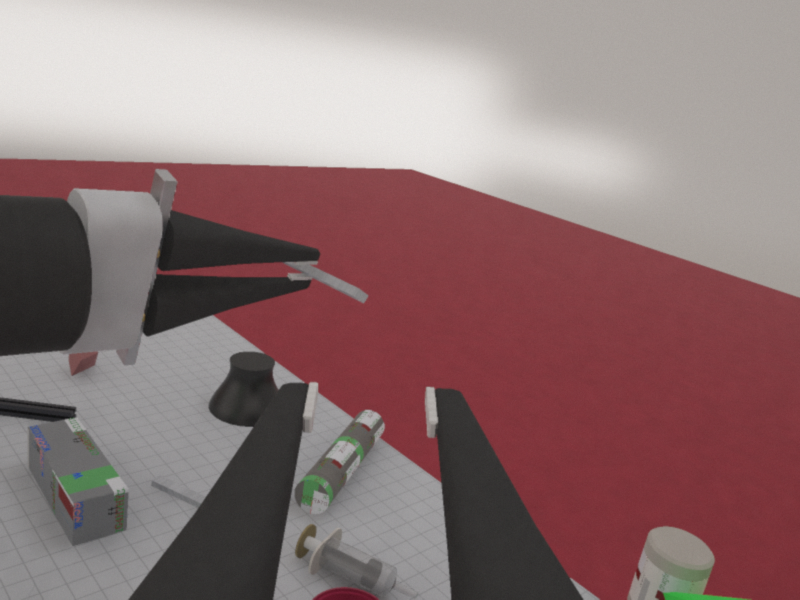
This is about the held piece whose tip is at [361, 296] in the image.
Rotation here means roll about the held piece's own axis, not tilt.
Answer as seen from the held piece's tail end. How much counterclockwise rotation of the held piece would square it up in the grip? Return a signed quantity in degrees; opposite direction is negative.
-30

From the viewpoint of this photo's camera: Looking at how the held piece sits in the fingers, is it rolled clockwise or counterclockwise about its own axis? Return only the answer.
clockwise

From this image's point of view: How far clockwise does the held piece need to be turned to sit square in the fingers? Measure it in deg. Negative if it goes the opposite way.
-30

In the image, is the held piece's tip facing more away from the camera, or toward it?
toward
